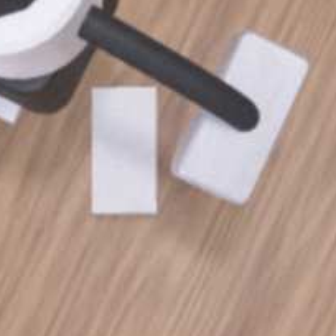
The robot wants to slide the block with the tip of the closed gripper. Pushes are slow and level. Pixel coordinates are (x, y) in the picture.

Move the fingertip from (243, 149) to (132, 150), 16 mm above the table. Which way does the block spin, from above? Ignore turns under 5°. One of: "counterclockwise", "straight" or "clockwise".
straight
